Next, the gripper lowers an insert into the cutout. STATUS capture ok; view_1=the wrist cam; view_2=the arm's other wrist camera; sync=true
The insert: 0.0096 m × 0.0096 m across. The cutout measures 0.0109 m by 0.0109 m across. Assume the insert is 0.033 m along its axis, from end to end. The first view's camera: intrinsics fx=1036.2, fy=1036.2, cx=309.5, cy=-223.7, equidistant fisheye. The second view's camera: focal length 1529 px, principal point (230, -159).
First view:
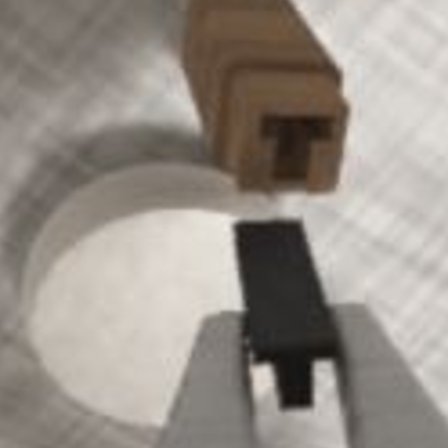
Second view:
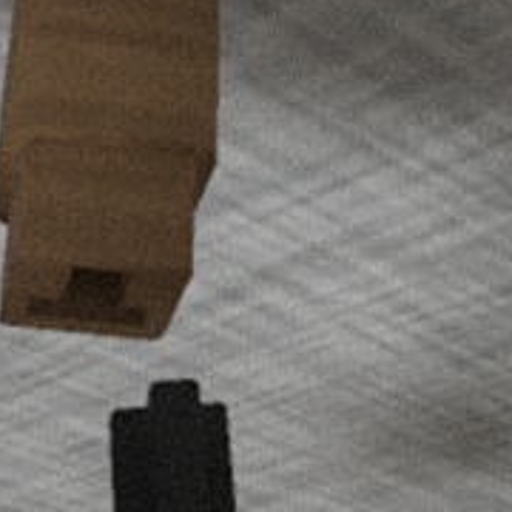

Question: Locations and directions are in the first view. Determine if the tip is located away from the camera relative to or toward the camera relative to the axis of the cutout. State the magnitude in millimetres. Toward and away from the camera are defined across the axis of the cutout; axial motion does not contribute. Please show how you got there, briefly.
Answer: The first view: tip at (267, 248), cutout at (294, 148)
The second view: tip at (169, 395), cutout at (92, 297)
Let g be the gap along the axis, d the offset away from the first view's camera, and s the offset to the right in the first view
s ≈ -9.4 mm
In the first view it looks 11.0 mm out along the axis: 0.5 g + 0.86 d + 0.05 s = 11.0
In the second view it looks 7.3 mm out along the axis: 0.91 g - 0.4 d + 0.15 s = 7.3
Solving: g = 12.3 mm, d = 6.2 mm
So: 6.2 mm away
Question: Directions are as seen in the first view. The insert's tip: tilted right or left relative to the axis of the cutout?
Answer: right
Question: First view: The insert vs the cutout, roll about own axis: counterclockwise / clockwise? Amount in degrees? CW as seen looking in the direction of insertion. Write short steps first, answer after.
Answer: Across its tip, its midline runs from (236, 249) to (297, 246)
Matched to the cutout, that would run from (236, 246) to (297, 249)
So it's rolled about 8° counterclockwise
So: 8° counterclockwise
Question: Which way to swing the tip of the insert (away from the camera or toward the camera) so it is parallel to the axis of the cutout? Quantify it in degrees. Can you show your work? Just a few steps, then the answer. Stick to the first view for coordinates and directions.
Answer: Tip at (267, 248)
30 mm back along its center line: (293, 363)
If it were straight, that would be at (321, 379)
The difference has a component of 23.7 px toward the camera
At about 6.31 px/mm, that's 23.7 / 6.31 = 3.8 mm
Its back end leans asin(3.8 / 30) = 7° that way, so its tip points away from the camera
So: 7° toward
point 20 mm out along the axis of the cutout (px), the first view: (328, 215)
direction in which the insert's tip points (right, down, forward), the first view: [-0.14, -0.02, 0.99]
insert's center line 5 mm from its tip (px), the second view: (174, 460)
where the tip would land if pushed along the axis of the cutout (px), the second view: (174, 254)
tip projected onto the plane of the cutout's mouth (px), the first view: (250, 205)
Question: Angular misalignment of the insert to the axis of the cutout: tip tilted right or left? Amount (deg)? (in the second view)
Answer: 6° left
